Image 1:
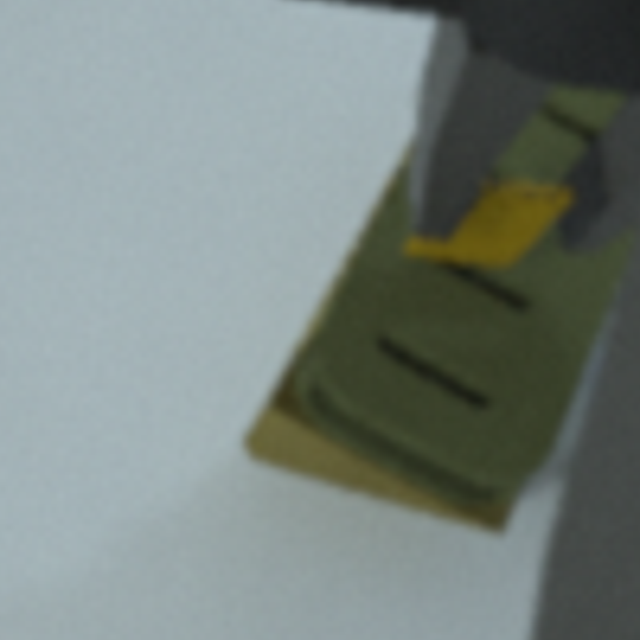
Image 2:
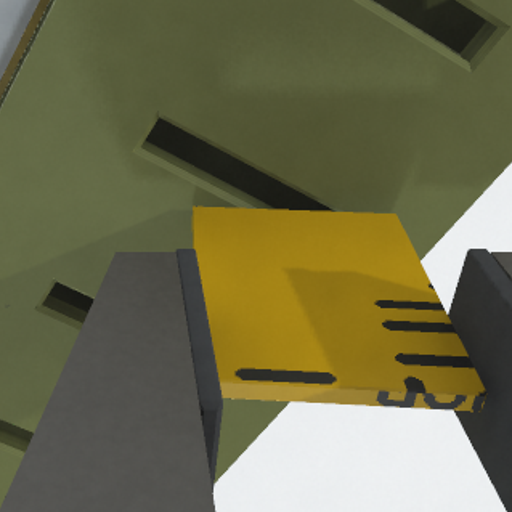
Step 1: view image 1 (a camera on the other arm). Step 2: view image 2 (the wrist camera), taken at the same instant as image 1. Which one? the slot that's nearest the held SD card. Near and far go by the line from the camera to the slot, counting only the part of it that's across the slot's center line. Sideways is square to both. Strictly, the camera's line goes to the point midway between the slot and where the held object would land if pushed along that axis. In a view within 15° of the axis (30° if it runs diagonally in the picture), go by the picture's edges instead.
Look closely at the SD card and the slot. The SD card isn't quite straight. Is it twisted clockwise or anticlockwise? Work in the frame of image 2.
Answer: anticlockwise
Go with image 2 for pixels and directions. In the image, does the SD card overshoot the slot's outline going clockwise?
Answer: No.
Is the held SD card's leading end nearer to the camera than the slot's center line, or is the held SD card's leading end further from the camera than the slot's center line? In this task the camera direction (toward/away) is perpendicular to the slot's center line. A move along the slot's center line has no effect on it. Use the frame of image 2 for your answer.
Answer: Further
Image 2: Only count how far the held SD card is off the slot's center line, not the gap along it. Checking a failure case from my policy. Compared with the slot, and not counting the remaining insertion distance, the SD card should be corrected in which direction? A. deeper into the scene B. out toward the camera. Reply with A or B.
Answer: B
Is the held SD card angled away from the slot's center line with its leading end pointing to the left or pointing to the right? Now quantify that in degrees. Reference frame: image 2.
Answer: Right, 2 degrees
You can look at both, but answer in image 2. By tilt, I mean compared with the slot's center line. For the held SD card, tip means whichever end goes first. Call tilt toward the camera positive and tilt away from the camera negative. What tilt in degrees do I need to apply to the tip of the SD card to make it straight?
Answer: +2°
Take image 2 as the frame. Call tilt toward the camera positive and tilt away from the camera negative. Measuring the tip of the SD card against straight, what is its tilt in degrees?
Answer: -2°
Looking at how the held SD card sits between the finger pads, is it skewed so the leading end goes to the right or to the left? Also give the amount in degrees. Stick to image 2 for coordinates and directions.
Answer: Right, 4 degrees
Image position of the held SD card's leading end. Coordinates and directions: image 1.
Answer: (456, 257)
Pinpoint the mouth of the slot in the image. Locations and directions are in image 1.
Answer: (480, 276)
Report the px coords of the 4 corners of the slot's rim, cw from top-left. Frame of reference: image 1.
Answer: (432, 239), (535, 298), (528, 314), (424, 254)
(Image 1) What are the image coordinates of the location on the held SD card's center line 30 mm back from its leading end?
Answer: (517, 191)
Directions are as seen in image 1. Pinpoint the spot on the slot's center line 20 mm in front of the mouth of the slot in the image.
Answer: (516, 233)
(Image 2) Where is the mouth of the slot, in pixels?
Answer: (244, 184)
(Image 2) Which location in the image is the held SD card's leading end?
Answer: (292, 216)
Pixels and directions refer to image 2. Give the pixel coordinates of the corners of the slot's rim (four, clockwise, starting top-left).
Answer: (159, 119), (344, 217), (322, 244), (140, 150)
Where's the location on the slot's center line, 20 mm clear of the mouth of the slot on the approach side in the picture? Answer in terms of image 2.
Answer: (268, 278)
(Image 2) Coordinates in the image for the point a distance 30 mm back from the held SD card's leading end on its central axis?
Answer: (336, 381)
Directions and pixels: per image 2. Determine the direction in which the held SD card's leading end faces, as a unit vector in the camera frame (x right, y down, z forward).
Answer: [0.08, -0.52, 0.85]
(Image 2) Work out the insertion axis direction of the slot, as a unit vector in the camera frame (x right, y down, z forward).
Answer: [0.03, -0.53, 0.85]
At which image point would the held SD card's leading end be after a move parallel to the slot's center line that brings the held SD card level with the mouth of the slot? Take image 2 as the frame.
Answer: (289, 209)
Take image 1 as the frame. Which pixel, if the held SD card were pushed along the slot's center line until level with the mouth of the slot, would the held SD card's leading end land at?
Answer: (454, 260)
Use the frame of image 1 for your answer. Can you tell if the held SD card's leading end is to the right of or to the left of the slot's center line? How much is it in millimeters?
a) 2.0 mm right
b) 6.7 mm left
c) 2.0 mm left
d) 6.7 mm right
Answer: b
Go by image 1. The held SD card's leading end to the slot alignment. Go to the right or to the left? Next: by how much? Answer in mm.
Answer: Right, 6.7 mm
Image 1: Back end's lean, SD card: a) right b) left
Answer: a
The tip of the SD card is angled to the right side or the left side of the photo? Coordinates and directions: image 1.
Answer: It is angled to the left side.
